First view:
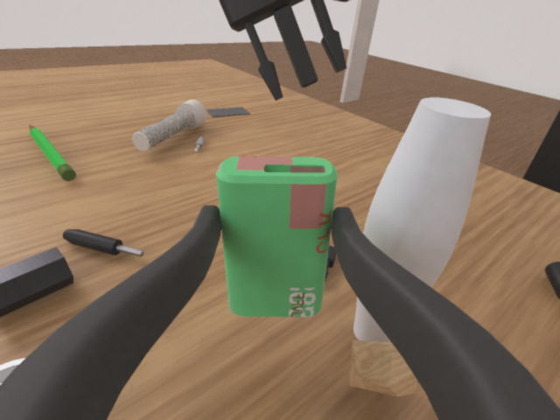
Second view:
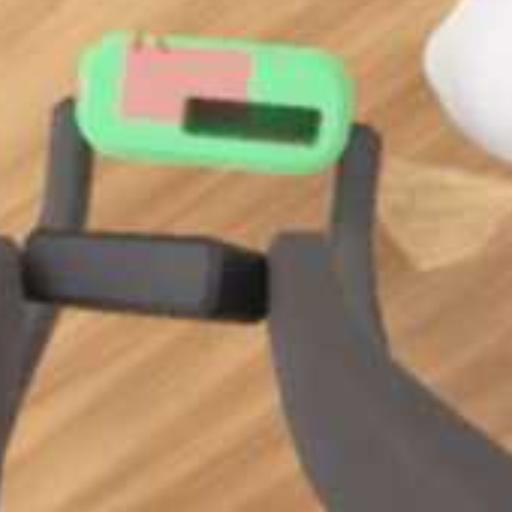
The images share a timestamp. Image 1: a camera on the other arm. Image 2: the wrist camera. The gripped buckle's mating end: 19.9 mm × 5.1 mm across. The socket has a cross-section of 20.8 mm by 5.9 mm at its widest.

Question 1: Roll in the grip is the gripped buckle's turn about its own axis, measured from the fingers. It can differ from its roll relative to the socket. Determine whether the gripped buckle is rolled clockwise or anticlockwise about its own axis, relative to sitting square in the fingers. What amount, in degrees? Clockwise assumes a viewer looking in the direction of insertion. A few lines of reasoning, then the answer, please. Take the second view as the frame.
Across its tip, its midline runs from (239, 317) to (243, 277)
Square in the fingers, that would run from (241, 317) to (240, 277)
So it's rolled about 8° clockwise
Answer: clockwise, 8°
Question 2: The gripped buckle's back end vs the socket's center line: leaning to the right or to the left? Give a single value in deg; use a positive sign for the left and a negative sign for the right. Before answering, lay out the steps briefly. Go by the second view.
Tip at (241, 297)
30 mm back along its center line: (121, 271)
If it were straight, that would be at (232, 355)
The difference has a component of 114.2 px to the left
At about 9.78 px/mm, that's 114.2 / 9.78 = 11.7 mm
Its back end leans asin(11.7 / 30) = 23° that way, so its tip points to the right
Answer: 23
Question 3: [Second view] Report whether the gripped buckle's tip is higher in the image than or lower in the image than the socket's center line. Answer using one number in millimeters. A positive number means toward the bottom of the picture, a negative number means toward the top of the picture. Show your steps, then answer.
Tip at (241, 297), socket at (251, 121)
Gap along the axis ≈ 32.1 mm
Pushed straight in, it lands at (247, 255)
Its miss has a component of 133.9 px toward the bottom of the picture
Scale that way ≈ 6.6 px/mm
Offset = 133.9 / 6.6 = 20.3 mm
Answer: 20.3
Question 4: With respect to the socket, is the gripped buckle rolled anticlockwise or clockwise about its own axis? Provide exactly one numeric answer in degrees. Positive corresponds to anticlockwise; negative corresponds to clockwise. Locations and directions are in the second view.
3
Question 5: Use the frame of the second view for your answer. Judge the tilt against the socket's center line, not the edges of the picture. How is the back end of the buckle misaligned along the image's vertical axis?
Tilted up
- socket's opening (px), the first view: (294, 168)
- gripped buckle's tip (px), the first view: (309, 85)
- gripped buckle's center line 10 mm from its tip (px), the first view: (293, 42)
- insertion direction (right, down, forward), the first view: [-0.02, 0.84, 0.55]
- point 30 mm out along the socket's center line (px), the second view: (245, 133)
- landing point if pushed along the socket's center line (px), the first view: (302, 199)
